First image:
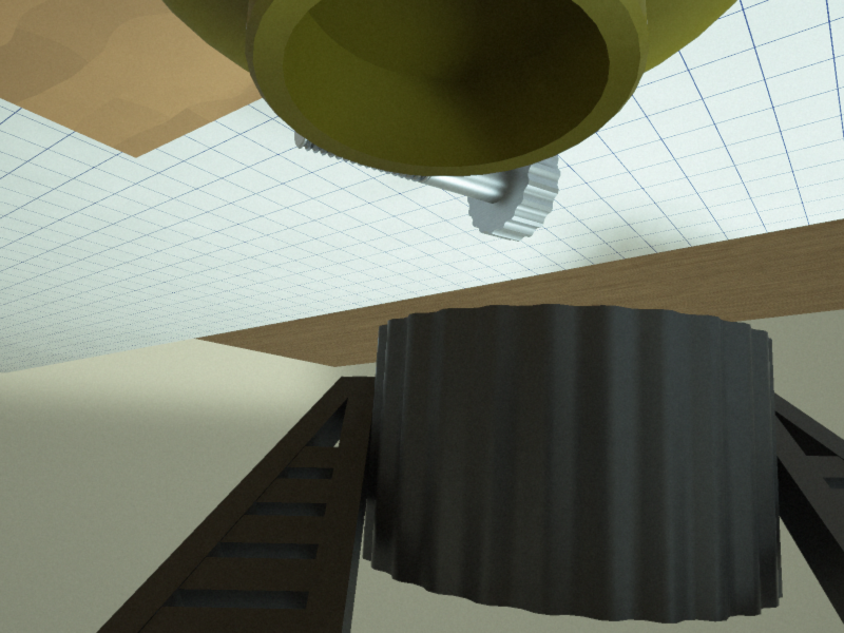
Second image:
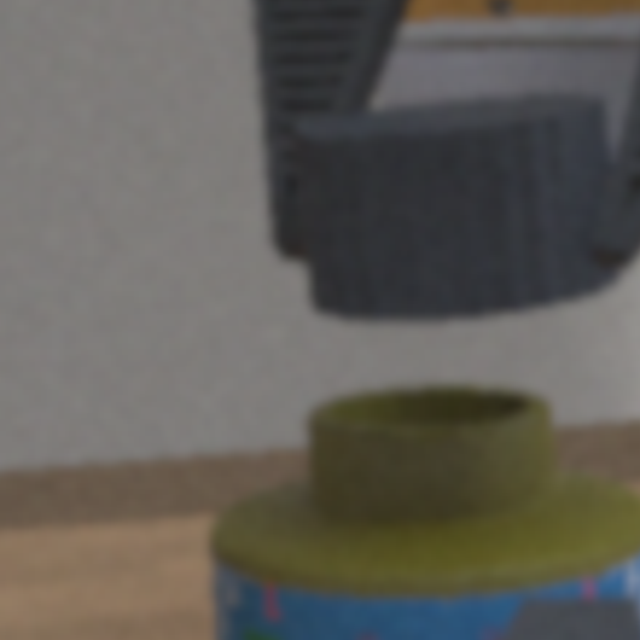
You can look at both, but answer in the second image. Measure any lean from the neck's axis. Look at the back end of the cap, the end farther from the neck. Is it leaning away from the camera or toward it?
Toward it

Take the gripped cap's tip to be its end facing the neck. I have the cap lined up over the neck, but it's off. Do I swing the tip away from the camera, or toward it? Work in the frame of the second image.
Toward the camera.

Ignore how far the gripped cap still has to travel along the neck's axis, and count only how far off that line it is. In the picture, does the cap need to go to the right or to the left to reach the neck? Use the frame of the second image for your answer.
It needs to go to the left.

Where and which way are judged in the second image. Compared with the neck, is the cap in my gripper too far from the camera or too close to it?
It's too close to the camera.

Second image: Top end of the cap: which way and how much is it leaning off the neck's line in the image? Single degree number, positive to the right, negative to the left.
-4°

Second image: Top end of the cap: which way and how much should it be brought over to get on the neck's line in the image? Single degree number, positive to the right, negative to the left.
4°
